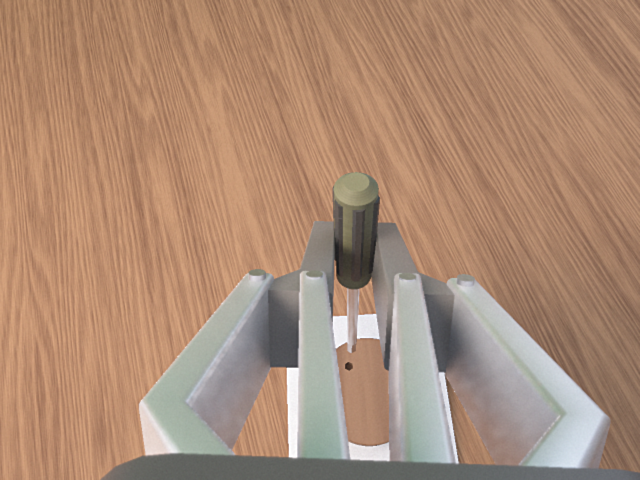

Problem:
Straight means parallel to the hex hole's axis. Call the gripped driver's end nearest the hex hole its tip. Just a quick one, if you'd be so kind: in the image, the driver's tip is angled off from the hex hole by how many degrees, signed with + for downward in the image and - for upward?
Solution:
+11°

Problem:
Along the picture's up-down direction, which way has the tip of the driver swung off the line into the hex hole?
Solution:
Downward

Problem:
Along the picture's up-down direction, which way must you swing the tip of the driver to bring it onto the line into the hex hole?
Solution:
Upward
